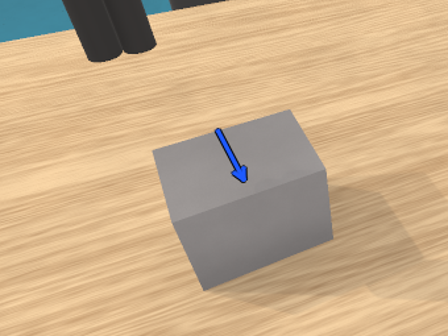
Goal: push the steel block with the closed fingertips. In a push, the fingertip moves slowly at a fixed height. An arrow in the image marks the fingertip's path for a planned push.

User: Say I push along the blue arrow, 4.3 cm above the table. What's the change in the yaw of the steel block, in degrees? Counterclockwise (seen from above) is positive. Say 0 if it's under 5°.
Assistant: 0
